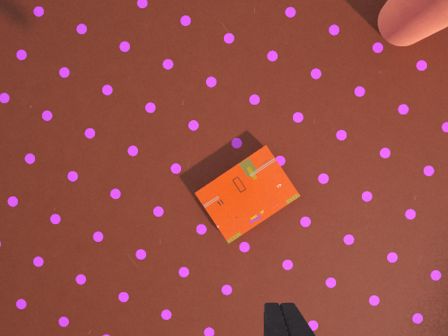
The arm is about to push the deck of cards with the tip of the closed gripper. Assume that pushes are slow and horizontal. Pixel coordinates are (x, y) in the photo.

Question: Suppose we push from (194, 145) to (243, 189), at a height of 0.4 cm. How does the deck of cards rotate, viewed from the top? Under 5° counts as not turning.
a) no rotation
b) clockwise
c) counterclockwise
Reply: a
